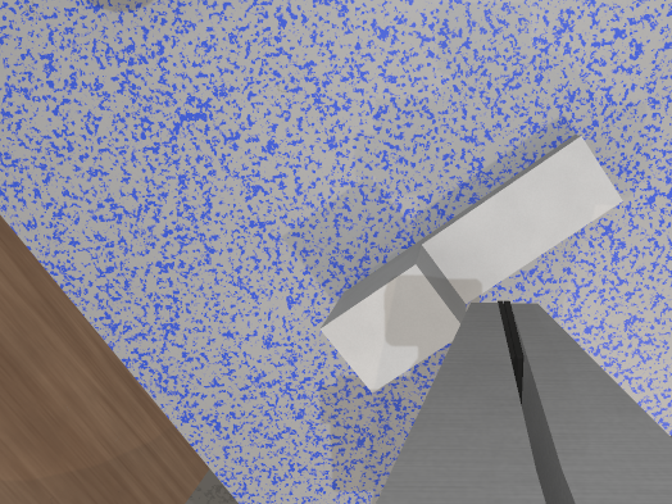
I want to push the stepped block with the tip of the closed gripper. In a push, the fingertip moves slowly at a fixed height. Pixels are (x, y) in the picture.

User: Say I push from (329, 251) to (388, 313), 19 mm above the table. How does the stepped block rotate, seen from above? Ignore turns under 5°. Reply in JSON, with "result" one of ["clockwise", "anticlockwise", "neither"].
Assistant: {"result": "anticlockwise"}
